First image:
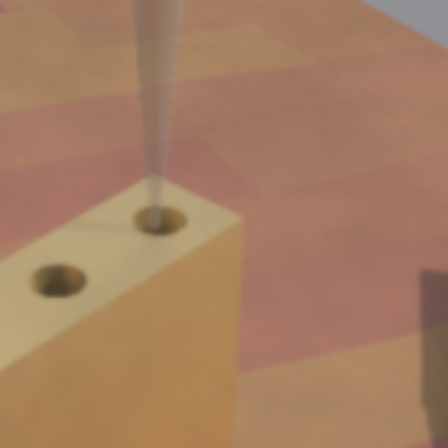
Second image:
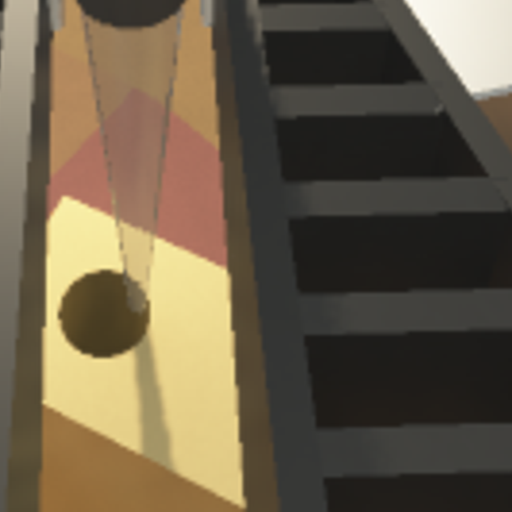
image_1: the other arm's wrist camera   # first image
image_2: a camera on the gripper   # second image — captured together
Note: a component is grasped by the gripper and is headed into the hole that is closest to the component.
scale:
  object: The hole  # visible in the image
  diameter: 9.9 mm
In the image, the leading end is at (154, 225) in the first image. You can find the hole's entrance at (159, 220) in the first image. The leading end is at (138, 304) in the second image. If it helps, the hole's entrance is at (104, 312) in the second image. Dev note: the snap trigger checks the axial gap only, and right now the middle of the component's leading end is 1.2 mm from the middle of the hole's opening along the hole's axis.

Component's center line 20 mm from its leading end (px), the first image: (155, 125)
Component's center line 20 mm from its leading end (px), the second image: (135, 198)
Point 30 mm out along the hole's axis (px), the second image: (96, 146)
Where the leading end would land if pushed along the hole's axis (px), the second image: (138, 310)
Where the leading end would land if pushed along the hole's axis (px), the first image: (154, 231)
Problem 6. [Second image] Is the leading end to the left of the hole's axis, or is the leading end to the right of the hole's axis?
Right
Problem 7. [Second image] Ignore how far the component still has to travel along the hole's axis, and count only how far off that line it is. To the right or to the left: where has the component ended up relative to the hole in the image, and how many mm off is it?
To the right, 4 mm
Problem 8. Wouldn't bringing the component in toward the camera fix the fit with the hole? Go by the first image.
No
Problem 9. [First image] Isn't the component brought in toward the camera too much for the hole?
Yes
